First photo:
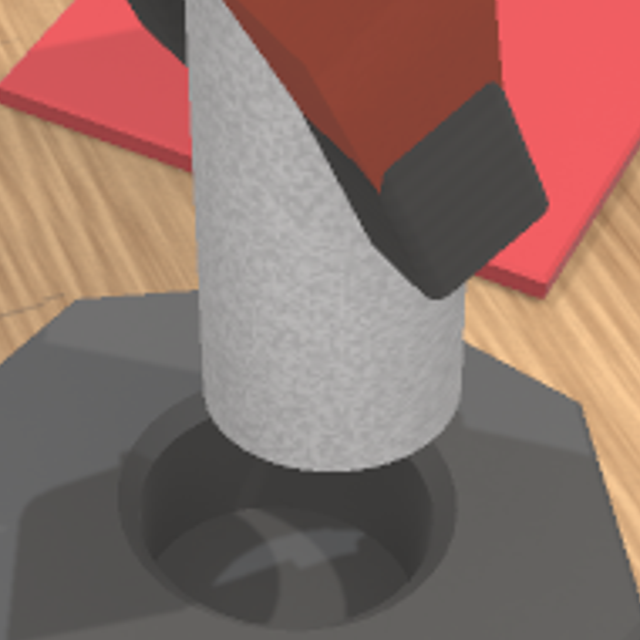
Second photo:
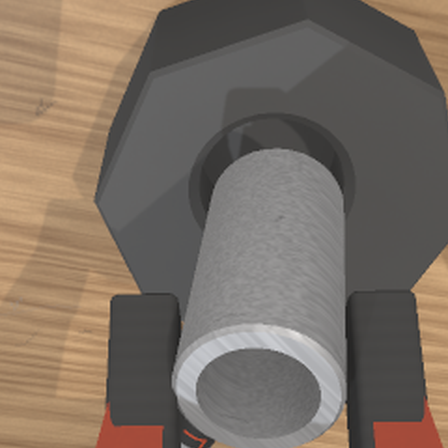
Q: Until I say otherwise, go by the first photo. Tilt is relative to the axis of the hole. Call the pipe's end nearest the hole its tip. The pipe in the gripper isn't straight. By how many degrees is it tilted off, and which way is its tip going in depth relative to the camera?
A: 5°, tip toward the camera

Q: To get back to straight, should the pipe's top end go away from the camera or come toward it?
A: Toward

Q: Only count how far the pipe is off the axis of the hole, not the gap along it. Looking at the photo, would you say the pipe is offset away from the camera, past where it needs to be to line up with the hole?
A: Yes

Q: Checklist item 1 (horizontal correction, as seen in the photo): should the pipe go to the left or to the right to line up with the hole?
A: Left

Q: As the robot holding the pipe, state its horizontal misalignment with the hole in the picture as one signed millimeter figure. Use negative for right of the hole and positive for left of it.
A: -3.3 mm

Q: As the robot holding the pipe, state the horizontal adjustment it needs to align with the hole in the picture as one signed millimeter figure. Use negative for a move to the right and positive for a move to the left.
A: +3.3 mm

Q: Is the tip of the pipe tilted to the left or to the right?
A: The tip is tilted to the right.

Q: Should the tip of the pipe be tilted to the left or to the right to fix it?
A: The tip should be tilted to the left.

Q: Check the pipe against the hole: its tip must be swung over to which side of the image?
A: Left
